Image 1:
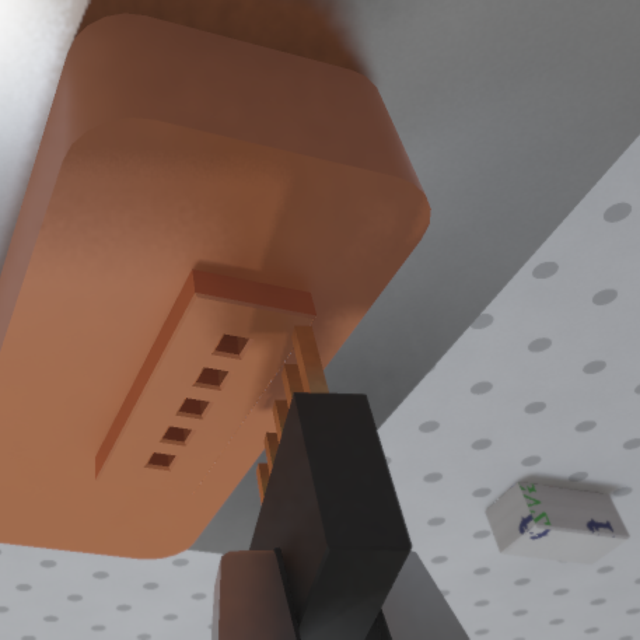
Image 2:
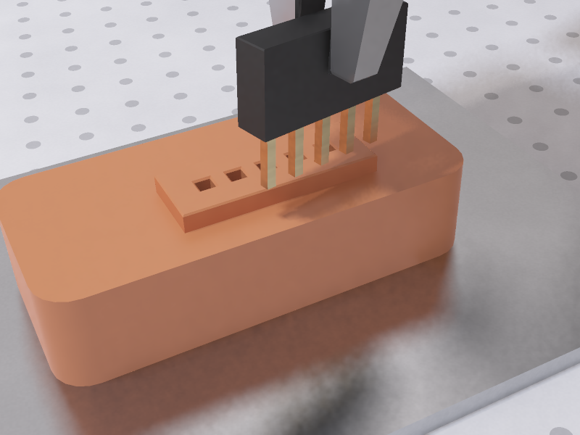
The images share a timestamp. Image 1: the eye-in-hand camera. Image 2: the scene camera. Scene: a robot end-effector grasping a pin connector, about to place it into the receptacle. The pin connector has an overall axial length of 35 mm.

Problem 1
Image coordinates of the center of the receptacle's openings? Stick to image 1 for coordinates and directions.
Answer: (194, 408)

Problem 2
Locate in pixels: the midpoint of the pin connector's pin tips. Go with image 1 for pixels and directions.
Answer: (281, 404)

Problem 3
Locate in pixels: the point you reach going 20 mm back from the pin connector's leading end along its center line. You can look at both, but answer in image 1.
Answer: (306, 526)

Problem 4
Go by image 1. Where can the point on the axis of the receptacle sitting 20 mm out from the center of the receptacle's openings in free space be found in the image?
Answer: (207, 528)

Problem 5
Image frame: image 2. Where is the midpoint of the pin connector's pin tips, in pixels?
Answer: (321, 162)

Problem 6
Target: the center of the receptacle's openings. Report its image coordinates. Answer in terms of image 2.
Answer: (266, 164)

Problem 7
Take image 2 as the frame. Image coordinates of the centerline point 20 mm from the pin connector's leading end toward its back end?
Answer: (323, 82)

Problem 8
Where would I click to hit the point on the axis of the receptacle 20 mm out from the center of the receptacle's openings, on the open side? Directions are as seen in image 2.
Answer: (263, 90)

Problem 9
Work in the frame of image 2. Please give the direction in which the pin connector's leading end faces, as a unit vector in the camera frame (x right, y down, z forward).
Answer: [-0.01, 0.83, 0.56]

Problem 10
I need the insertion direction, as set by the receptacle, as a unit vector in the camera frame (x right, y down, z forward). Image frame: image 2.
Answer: [0.03, 0.80, 0.60]

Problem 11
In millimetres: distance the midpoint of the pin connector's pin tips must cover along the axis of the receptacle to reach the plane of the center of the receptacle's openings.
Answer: 3.6 mm

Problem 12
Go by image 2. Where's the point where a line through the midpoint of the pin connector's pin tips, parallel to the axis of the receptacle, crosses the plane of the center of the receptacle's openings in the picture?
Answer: (321, 174)

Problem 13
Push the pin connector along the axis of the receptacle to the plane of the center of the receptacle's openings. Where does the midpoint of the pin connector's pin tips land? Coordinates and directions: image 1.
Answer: (277, 385)

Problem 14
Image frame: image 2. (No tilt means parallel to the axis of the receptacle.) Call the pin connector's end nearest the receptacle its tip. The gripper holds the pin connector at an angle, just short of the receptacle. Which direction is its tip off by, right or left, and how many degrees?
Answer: Left, 2.0 degrees

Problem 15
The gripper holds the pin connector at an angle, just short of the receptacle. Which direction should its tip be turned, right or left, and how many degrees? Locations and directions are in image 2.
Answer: Right, 2.0 degrees

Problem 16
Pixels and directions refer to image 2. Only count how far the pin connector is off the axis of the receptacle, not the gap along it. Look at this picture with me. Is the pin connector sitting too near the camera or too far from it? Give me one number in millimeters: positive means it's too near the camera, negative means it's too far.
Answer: +5.0 mm

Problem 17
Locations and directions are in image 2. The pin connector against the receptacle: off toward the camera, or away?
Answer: toward the camera

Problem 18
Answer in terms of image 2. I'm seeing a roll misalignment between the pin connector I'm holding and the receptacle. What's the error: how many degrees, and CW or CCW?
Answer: 13.8° CCW

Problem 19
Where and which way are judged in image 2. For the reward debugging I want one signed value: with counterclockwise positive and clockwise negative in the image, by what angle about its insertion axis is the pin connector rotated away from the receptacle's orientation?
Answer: 13.8°

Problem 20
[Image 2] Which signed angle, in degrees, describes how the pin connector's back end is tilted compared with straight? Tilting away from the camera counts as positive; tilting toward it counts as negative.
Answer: +2.9°

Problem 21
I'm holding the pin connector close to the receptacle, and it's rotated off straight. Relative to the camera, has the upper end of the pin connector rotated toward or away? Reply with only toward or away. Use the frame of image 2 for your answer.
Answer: away
